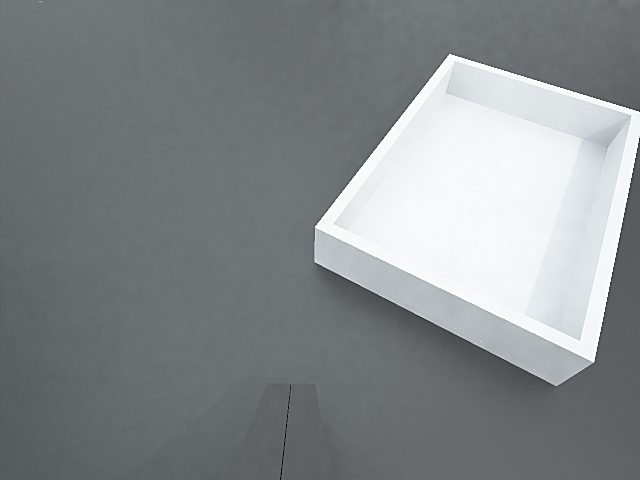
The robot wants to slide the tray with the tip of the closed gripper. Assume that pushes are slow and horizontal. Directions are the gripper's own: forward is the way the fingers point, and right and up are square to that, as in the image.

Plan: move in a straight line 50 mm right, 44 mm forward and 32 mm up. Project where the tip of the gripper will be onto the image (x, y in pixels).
[446, 239]

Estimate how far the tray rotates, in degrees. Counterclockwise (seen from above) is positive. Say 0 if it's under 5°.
0
